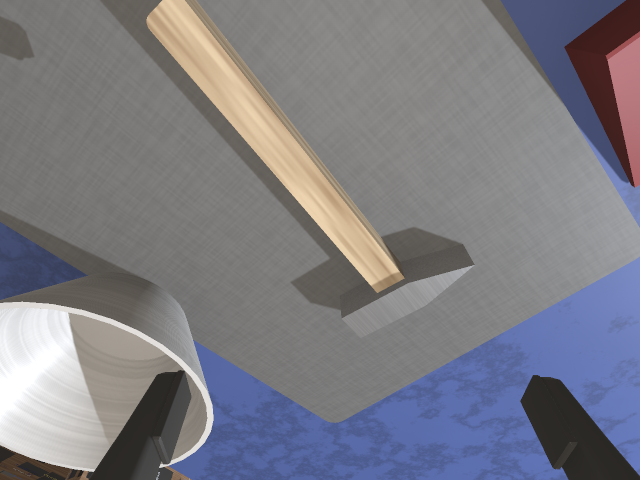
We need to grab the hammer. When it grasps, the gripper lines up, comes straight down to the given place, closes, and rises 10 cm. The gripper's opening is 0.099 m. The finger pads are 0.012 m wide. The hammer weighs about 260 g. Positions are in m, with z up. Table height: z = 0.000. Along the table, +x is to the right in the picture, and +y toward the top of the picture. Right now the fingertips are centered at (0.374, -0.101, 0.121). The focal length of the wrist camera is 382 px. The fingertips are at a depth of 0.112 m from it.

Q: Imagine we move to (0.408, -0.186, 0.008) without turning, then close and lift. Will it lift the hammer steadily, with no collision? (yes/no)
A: no

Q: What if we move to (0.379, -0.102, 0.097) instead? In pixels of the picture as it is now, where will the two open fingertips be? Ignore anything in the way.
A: (222, 325) and (505, 329)

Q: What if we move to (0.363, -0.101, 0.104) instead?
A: (168, 338) and (466, 342)
